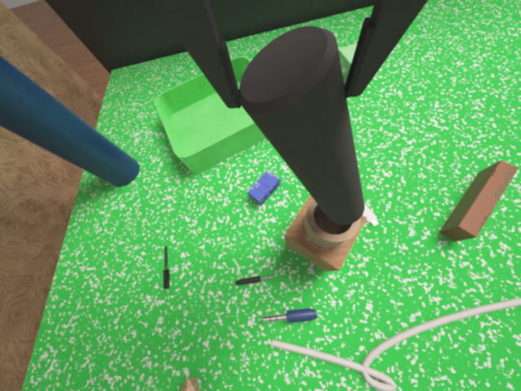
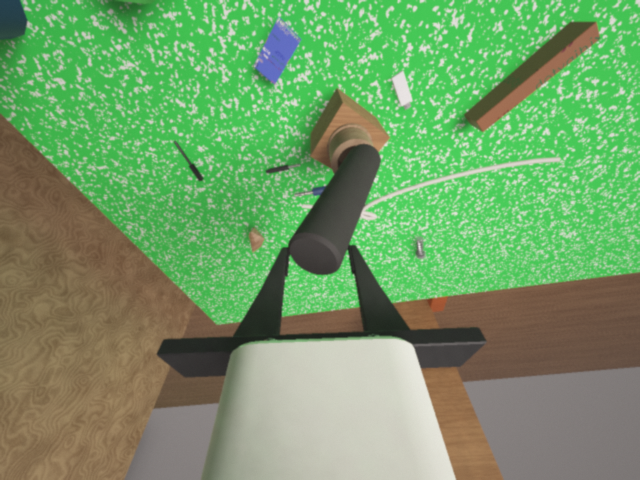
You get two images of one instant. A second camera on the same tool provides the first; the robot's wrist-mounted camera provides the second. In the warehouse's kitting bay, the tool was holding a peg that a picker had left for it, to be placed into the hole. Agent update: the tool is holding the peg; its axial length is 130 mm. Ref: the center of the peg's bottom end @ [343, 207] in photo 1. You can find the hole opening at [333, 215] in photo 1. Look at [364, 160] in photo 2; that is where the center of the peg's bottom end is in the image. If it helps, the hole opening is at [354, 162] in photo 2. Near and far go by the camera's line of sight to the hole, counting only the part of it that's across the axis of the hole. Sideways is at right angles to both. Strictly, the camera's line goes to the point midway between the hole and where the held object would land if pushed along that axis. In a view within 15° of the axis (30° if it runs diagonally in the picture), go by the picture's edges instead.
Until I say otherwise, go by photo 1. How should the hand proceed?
Tilt the peg's rear end 21.5° right, pivoting on its leading end. Move the peg 8.0 mm left and 5.1 mm toward the bottom of the picture. Then slide it straight in.

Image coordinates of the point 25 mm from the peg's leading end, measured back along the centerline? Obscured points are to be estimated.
[338, 196]

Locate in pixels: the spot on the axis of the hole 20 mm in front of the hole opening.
[338, 208]

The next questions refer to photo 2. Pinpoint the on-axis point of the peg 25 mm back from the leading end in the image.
[357, 171]

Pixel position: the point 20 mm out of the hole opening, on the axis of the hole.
[357, 172]

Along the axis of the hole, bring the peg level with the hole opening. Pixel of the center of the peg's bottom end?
[362, 156]

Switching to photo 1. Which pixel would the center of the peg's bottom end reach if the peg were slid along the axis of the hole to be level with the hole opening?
[341, 209]
